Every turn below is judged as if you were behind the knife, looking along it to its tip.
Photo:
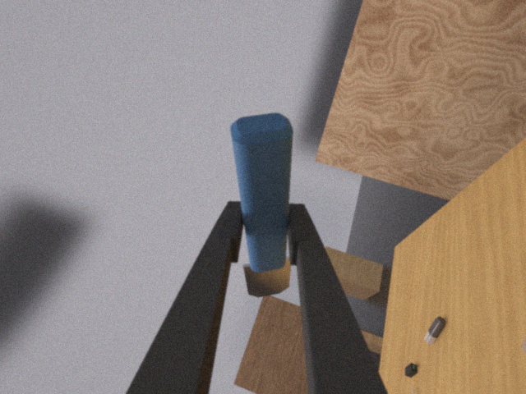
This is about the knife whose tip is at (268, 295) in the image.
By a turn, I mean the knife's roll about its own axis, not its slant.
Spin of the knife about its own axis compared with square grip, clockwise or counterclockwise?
counterclockwise

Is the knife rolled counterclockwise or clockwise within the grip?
counterclockwise
